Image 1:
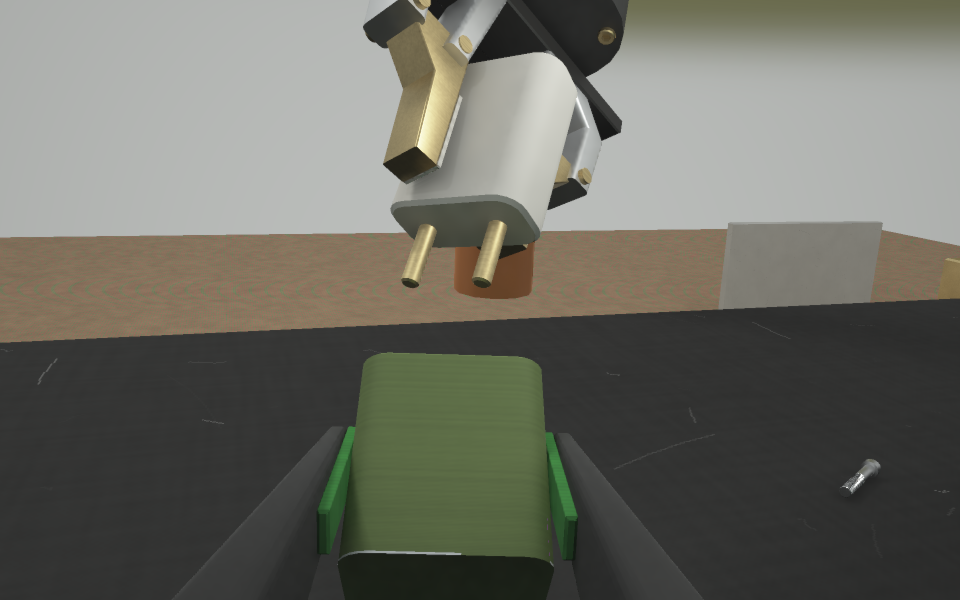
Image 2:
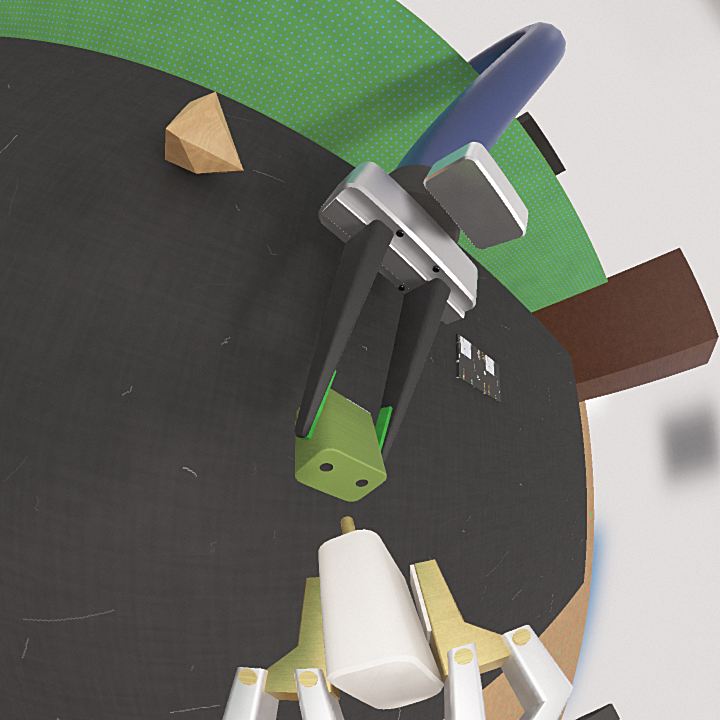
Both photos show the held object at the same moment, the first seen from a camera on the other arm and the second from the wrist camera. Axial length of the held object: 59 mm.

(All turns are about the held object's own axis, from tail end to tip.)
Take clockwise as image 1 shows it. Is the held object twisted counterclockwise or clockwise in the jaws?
clockwise
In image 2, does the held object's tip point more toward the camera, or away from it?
away
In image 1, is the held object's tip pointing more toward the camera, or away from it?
toward
